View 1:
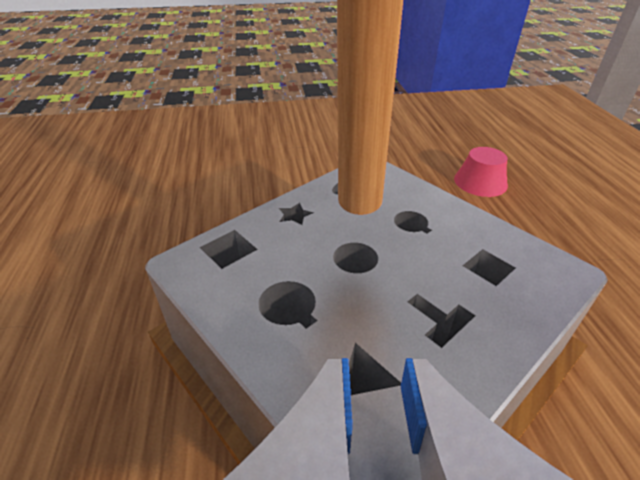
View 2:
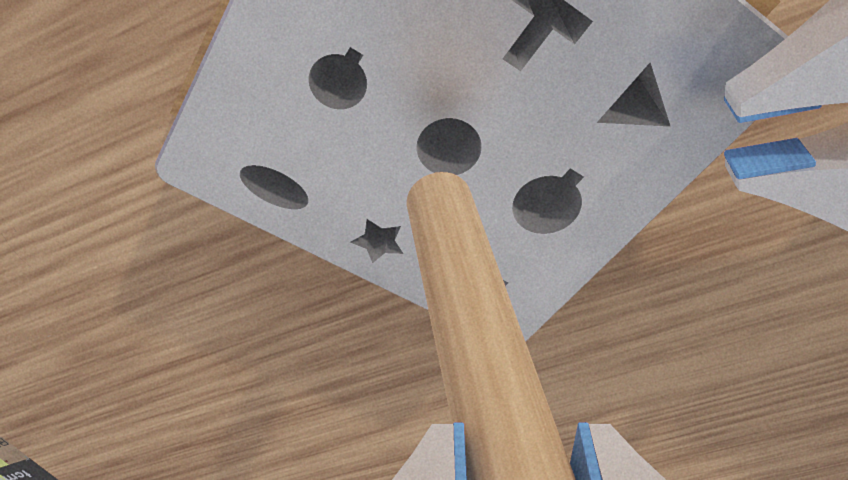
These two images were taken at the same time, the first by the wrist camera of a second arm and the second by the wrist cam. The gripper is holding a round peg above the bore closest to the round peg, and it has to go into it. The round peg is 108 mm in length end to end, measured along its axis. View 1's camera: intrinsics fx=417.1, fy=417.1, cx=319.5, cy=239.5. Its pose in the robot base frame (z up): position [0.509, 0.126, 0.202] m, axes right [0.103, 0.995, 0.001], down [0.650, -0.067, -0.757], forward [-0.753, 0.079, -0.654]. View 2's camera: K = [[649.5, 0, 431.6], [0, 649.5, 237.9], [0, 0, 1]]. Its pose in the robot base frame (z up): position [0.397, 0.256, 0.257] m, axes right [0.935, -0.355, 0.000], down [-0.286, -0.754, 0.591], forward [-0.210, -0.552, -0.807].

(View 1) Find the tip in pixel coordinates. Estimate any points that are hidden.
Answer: [360, 202]
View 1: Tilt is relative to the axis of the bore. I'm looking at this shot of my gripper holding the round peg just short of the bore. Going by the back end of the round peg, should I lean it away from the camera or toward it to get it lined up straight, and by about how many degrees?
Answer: Away from the camera, 8°
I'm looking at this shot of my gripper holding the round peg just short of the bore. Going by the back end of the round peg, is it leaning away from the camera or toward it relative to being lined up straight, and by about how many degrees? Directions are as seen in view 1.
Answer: Toward the camera, 8°
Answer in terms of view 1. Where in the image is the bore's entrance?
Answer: [355, 257]
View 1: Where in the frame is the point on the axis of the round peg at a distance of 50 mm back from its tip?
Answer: [365, 98]
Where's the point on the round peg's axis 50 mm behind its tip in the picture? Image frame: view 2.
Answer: [470, 311]
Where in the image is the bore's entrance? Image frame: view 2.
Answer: [449, 147]
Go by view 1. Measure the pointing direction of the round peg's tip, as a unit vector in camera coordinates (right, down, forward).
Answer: [0.04, 0.66, 0.75]
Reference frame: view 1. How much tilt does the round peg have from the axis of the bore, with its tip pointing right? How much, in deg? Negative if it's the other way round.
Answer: 1
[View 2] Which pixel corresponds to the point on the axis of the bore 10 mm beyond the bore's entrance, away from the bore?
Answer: [449, 162]
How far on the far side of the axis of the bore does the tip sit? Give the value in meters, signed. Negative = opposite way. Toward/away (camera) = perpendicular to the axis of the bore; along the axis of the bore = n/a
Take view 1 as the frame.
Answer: 0.004
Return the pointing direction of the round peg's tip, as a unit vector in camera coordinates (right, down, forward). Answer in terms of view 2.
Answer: [-0.15, -0.59, 0.80]
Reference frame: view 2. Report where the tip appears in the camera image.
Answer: [437, 196]
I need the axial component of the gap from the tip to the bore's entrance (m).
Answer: 0.029 m
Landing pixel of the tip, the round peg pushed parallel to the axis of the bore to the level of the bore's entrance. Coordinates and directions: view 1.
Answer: [356, 251]
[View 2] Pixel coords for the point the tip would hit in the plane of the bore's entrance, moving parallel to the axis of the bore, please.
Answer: [437, 149]
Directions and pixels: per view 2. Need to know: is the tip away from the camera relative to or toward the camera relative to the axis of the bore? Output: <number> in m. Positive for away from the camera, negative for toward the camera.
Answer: 0.000
